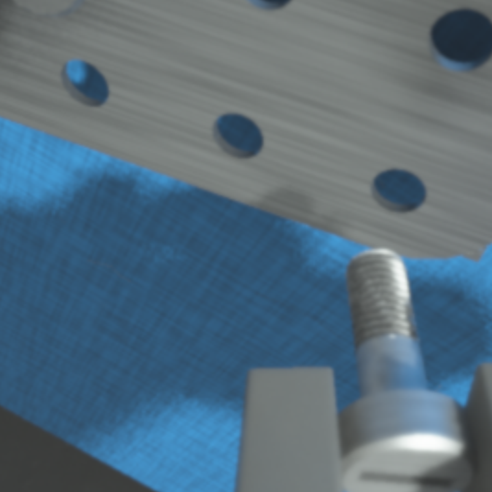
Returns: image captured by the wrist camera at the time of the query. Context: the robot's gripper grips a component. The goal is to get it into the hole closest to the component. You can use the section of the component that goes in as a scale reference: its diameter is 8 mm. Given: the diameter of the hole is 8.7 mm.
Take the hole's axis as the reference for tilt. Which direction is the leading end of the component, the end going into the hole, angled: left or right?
left
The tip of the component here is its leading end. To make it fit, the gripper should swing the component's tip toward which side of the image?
Right
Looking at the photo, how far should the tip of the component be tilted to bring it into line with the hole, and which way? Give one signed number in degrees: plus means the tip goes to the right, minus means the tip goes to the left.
18°
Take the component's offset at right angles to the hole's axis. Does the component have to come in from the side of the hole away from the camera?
No
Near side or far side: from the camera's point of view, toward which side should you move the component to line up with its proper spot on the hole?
Far side
